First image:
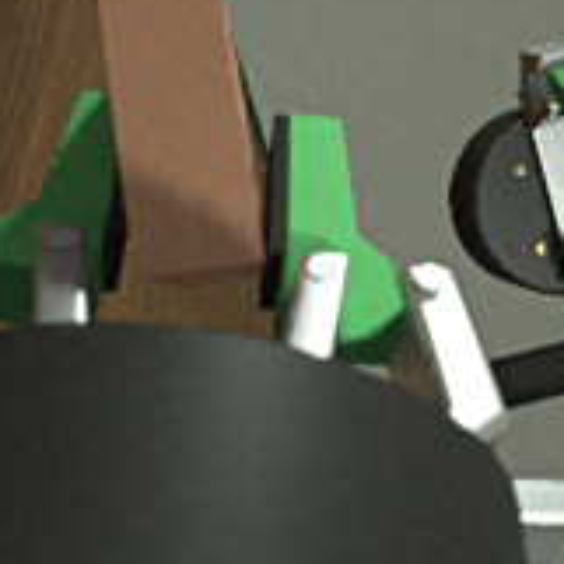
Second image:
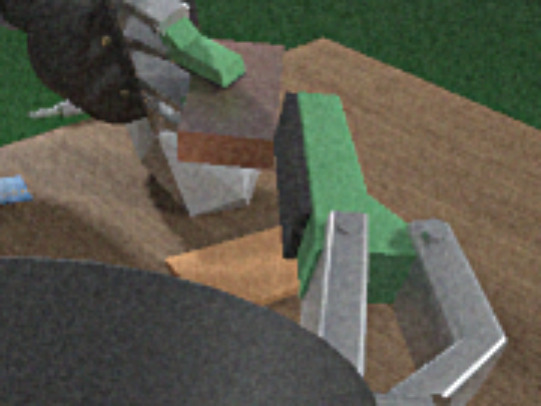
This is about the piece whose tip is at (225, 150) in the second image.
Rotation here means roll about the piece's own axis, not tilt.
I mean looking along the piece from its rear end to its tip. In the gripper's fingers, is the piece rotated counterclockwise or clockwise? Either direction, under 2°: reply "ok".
Counterclockwise
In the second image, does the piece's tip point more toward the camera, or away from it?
Toward
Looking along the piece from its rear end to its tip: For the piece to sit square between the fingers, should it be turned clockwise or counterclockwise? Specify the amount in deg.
Clockwise, 15.1°
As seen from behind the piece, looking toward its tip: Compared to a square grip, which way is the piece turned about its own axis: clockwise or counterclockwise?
Counterclockwise
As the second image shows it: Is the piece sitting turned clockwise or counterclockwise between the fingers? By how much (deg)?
Clockwise, 15.1°
